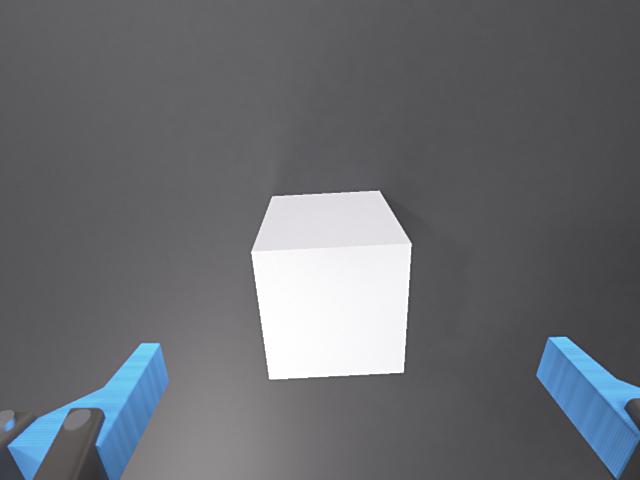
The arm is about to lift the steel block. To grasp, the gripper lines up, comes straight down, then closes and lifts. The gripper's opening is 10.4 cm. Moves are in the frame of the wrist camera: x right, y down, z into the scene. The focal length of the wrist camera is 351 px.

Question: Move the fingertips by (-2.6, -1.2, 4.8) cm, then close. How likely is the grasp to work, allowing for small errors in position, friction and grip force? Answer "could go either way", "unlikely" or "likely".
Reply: likely

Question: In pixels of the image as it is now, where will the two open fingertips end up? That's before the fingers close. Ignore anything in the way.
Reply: (152, 292) and (406, 288)

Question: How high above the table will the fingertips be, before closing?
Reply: 4.0 cm

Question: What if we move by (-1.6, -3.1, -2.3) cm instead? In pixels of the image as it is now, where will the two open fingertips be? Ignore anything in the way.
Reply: (39, 251) and (533, 245)

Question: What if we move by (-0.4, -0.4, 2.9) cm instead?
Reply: (191, 324) and (480, 320)

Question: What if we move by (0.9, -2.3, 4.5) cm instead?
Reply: (235, 266) and (492, 263)

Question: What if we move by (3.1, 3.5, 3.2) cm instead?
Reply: (288, 427) and (571, 422)

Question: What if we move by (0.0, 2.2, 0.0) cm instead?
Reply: (165, 441) and (542, 434)
